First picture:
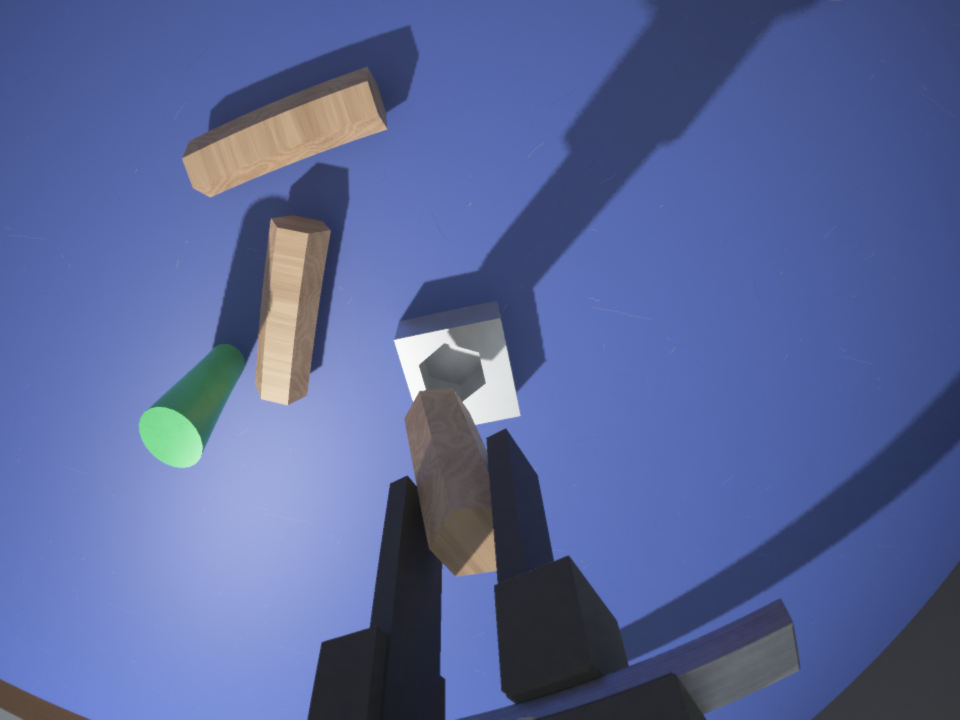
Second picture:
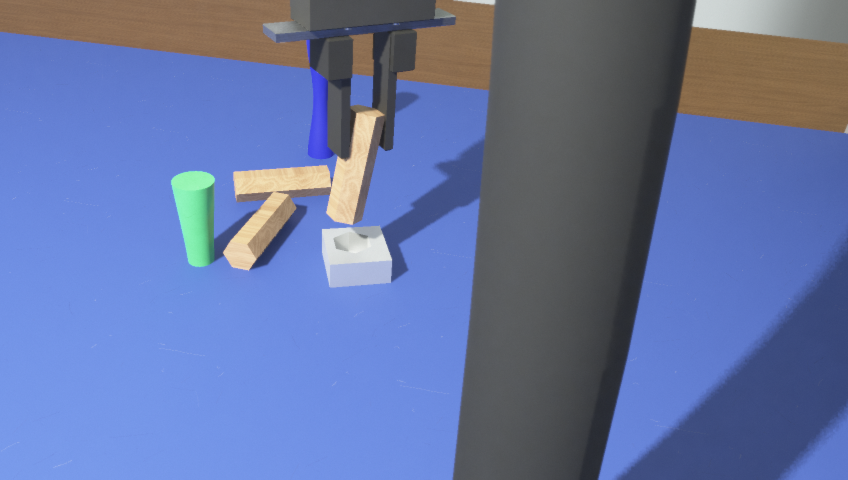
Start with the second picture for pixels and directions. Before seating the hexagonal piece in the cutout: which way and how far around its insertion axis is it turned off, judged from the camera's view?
counterclockwise 18.0°
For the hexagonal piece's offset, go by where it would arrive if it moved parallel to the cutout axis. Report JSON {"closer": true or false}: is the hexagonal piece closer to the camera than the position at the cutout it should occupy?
{"closer": true}
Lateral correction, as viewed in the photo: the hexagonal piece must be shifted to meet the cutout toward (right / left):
Right
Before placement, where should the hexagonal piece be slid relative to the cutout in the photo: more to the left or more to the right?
It should be slid more to the right.
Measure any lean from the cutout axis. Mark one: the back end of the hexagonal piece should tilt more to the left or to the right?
left
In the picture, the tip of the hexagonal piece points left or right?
left
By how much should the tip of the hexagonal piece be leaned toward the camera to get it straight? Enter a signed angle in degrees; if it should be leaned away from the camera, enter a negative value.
-7.0°
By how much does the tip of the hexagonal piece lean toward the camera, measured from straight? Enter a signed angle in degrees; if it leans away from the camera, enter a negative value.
7.0°
